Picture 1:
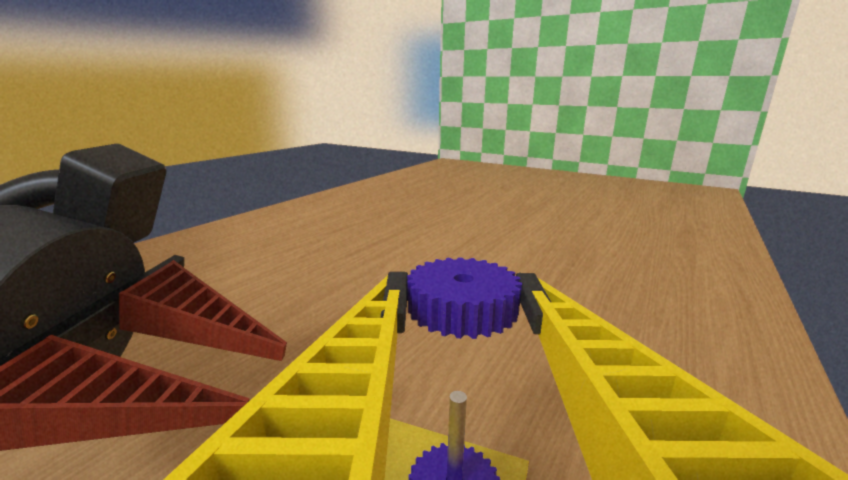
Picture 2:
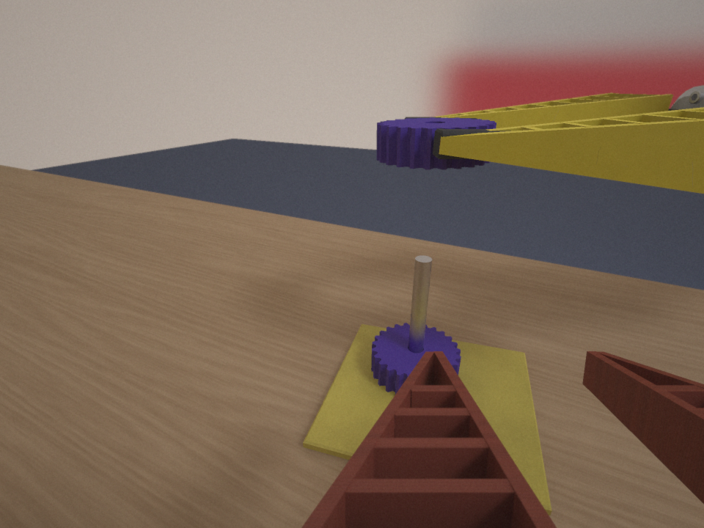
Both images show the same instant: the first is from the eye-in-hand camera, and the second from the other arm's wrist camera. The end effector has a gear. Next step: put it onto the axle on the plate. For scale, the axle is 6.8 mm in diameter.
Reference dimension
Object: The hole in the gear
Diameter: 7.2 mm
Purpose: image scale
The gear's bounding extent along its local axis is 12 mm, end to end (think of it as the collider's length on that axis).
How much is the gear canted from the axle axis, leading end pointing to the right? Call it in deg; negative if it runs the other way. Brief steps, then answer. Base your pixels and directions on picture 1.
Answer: Leading end at (462, 308)
10 mm back along its center line: (463, 283)
If it were straight, that would be at (463, 283)
The difference has a component of 0.1 px to the left
At about 2.82 px/mm, that's 0.1 / 2.82 = 0.0 mm
Its back end leans asin(0.0 / 10) = 0° that way
Answer: 0
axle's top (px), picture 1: (458, 396)
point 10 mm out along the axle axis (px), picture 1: (459, 376)
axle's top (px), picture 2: (423, 258)
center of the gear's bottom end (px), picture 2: (432, 158)
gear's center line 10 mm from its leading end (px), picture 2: (434, 128)
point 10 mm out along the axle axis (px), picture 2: (425, 235)
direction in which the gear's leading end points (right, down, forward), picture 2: [0.02, 0.90, 0.43]
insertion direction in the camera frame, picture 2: [0.00, 0.90, 0.43]
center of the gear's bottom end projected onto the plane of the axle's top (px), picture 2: (423, 258)
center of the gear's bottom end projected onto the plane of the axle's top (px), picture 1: (458, 396)
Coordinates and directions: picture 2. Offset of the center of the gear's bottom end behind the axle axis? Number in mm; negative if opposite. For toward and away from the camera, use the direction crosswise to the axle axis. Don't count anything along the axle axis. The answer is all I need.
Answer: 0.0
